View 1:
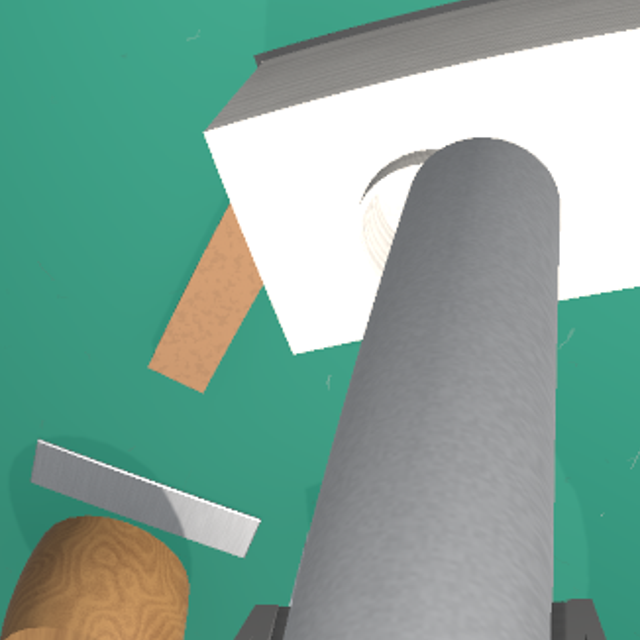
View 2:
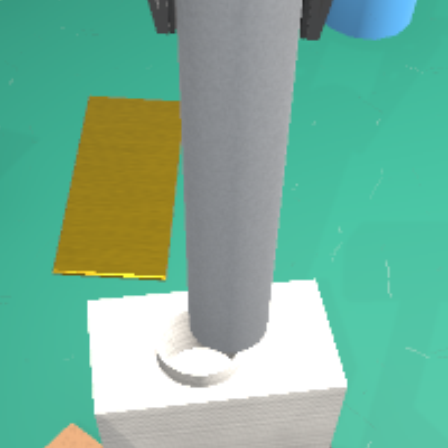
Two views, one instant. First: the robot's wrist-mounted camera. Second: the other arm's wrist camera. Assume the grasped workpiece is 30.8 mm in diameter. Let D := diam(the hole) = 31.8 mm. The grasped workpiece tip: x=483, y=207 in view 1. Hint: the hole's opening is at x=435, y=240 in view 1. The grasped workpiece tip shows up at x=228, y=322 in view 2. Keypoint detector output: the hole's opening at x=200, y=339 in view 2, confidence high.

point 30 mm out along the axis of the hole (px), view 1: x=416, y=316
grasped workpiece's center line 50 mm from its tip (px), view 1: x=460, y=343
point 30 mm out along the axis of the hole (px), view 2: x=198, y=281
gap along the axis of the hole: 1.7 mm
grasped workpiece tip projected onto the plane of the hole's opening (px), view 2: x=228, y=325
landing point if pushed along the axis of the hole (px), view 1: x=484, y=204
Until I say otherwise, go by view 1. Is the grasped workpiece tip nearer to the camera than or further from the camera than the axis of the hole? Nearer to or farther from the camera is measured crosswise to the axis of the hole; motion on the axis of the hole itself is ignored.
nearer
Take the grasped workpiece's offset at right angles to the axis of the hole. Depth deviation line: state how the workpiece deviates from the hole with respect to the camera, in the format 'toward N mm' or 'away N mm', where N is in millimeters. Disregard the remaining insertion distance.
toward 10.4 mm
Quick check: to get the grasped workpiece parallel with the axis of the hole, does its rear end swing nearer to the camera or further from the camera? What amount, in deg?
0°
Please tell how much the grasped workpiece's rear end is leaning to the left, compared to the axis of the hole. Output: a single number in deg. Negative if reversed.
0
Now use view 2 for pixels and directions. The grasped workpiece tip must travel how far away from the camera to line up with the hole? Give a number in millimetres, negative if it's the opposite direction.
-7.5
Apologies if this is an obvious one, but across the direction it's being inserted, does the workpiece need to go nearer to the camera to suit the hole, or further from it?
nearer
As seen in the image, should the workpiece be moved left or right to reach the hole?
Left
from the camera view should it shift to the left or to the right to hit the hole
to the left
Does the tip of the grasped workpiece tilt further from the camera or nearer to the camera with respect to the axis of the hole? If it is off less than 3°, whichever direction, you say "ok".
ok
